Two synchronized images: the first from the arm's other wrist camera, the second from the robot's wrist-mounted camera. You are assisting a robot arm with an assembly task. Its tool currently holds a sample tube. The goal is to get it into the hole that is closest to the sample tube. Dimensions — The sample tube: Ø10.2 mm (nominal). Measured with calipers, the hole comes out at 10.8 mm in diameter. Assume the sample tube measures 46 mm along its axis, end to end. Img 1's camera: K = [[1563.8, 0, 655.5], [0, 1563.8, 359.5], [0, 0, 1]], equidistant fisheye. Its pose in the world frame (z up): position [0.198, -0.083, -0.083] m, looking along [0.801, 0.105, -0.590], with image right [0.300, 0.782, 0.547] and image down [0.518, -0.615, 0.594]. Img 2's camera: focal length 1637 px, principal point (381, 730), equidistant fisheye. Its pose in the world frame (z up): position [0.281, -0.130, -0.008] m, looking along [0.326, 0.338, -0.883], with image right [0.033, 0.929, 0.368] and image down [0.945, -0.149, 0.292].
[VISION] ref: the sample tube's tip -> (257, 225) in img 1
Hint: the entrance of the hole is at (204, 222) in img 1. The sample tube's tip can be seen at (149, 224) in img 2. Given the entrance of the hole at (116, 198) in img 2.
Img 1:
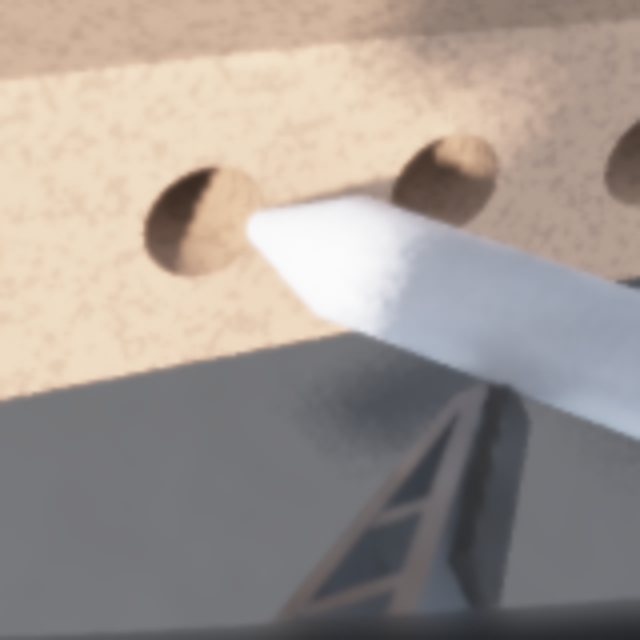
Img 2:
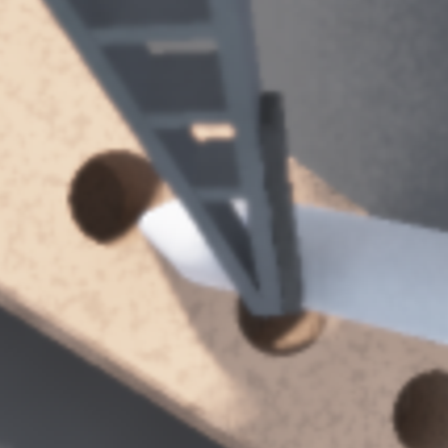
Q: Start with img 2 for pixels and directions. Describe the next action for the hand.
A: Swing the sample tube's rear end 28° left and 9° up in the image, pivoting on its tip. Move the sample tube 3 mm left and 3 mm up in the image. Then slide it straight in.
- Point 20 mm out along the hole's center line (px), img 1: (300, 369)
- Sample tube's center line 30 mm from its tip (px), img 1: (570, 339)
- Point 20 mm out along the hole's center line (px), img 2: (162, 194)
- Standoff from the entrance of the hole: 1 mm
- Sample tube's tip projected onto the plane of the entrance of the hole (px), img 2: (147, 224)
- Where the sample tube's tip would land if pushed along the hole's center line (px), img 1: (254, 220)
